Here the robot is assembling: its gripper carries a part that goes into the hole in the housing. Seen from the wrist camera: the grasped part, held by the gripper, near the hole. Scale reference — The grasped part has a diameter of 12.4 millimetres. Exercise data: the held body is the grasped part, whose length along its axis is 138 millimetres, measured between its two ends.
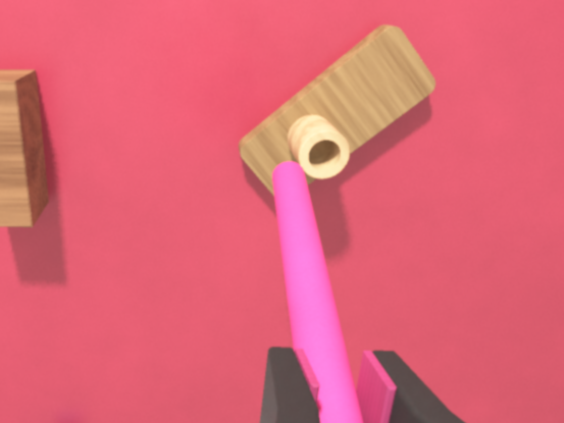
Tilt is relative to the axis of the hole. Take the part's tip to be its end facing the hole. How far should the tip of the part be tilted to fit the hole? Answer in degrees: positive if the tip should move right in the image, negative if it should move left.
-4°
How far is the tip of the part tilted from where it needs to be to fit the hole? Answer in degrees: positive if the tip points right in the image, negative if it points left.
+4°
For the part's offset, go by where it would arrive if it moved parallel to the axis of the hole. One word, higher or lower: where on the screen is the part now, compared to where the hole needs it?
lower
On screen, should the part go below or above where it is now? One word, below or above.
above
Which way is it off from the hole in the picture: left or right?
Left
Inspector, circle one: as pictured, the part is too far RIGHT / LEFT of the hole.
Left
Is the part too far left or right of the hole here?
left
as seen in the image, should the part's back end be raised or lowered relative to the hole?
it should be raised.
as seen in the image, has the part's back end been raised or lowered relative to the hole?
it's been lowered.
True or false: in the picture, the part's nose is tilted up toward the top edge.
True
